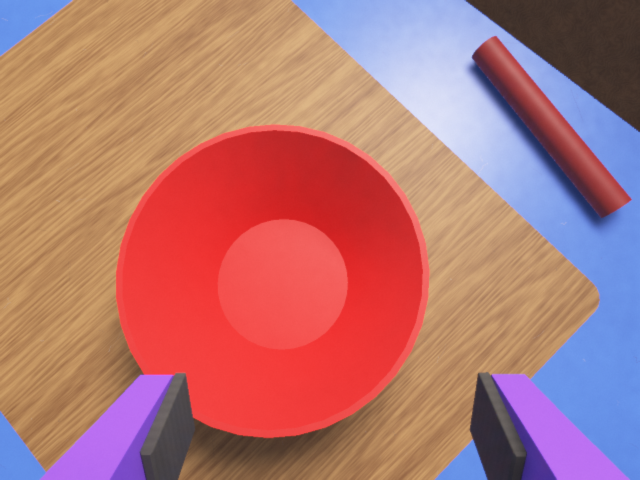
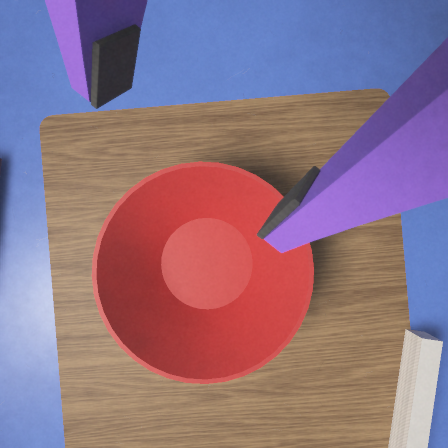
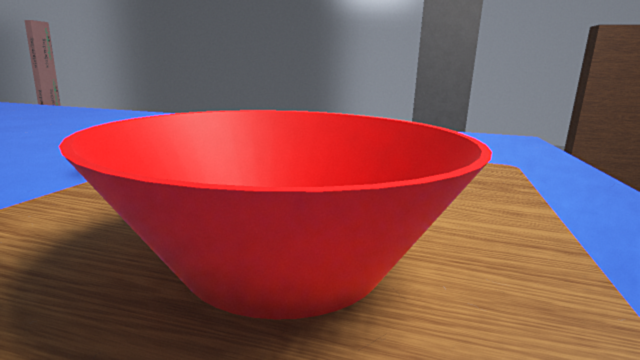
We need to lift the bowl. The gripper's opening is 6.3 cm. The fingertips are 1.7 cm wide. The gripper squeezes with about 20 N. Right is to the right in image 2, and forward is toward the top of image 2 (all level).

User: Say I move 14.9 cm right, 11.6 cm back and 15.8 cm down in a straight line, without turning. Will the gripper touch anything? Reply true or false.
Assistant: false
